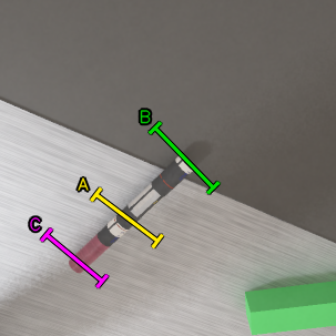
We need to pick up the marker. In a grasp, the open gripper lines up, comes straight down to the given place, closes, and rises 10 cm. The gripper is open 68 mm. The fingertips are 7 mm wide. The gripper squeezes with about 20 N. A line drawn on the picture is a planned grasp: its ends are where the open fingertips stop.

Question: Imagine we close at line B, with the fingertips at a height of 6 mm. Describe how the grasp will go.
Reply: It's held firmly, and lifts cleanly.
